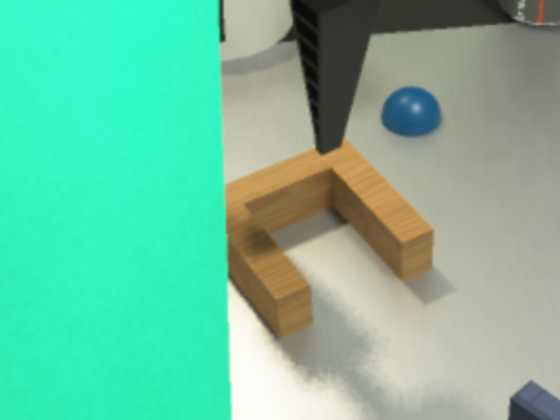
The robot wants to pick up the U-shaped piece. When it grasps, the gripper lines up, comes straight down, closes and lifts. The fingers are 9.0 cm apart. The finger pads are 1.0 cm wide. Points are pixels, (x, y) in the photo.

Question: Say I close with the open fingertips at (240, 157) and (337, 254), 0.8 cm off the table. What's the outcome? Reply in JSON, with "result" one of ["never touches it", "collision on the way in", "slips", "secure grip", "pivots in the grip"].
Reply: {"result": "secure grip"}
